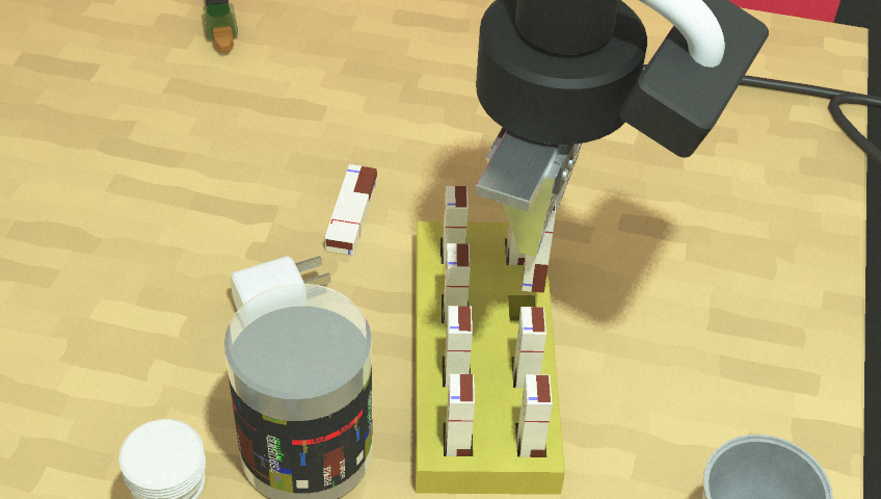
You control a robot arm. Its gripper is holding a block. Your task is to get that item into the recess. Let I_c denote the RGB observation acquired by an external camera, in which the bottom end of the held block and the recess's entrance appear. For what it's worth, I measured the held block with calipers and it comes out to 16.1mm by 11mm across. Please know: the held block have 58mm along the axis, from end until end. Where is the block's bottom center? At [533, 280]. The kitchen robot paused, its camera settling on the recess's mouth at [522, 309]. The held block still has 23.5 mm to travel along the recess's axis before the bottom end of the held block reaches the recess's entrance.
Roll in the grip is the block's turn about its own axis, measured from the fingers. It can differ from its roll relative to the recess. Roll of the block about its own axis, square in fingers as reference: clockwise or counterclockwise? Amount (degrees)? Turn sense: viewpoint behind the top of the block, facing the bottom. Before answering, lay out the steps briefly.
Across its bottom, its midline runs from [523, 279] to [543, 281]
Square in the fingers, that would run from [524, 277] to [543, 283]
So it's rolled about 17° counterclockwise
=> Counterclockwise, 17 degrees
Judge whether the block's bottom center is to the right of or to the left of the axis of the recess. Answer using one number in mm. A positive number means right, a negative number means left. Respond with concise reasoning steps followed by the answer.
Bottom at [533, 280], recess at [522, 309]
Gap along the axis ≈ 23.5 mm
Pushed straight in, it lands at [529, 310]
Its miss has a component of 7.5 px right
Scale that way ≈ 1.97 px/mm
Offset = 7.5 / 1.97 = 3.8 mm
=> 3.8
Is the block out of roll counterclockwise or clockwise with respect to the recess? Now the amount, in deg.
Clockwise, 6 degrees
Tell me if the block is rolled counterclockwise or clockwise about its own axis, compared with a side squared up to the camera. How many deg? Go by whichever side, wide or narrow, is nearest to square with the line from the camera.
Counterclockwise, 3 degrees
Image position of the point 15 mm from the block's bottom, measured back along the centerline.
[536, 260]
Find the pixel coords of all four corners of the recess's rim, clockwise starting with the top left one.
[508, 295], [534, 295], [536, 324], [509, 323]
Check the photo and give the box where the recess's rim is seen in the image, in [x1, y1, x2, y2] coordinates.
[508, 295, 536, 324]
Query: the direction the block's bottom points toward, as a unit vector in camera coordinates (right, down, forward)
[-0.03, 0.66, 0.75]
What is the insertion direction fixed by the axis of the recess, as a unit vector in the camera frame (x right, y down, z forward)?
[-0.03, 0.66, 0.75]
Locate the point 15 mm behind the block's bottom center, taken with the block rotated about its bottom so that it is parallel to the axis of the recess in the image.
[536, 260]
